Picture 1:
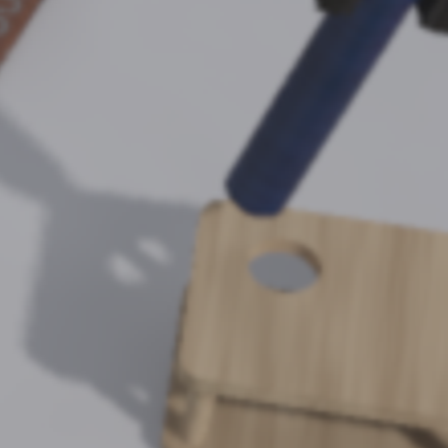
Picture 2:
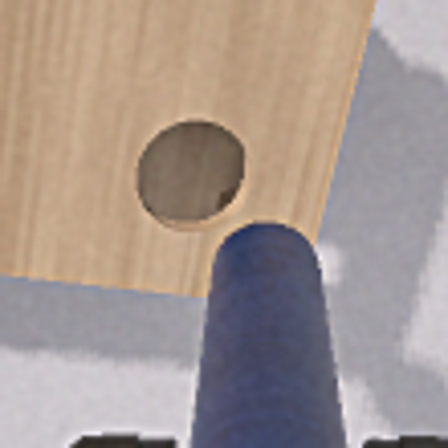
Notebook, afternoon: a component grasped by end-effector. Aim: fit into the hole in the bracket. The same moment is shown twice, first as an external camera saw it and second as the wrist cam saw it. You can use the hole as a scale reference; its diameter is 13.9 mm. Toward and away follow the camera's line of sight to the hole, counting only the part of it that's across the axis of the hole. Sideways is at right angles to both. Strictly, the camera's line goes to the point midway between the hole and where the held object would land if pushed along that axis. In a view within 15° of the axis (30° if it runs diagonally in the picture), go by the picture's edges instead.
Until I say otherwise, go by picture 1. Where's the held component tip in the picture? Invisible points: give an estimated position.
[253, 195]
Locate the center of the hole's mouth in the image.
[284, 265]
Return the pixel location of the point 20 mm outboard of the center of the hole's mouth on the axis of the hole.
[303, 188]
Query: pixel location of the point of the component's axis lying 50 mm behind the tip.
[366, 12]
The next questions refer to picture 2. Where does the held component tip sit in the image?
[266, 271]
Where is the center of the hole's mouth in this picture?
[194, 178]
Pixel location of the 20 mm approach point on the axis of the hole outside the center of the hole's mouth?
[227, 241]
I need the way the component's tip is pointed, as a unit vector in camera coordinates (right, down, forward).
[-0.04, -0.44, 0.90]
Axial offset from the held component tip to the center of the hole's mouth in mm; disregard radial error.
10 mm
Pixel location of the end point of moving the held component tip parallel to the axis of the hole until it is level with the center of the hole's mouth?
[247, 239]
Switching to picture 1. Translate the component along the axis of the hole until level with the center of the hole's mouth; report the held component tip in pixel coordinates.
[244, 233]
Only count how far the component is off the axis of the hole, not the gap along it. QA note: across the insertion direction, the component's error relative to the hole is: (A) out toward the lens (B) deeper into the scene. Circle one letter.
B
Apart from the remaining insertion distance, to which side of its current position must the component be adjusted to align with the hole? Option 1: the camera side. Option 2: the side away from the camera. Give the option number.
1
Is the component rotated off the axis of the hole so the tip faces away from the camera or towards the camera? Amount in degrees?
away, 0.9°
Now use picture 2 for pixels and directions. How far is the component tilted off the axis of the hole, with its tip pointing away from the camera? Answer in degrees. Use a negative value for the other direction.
10.2
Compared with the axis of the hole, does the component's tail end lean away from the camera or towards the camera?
towards
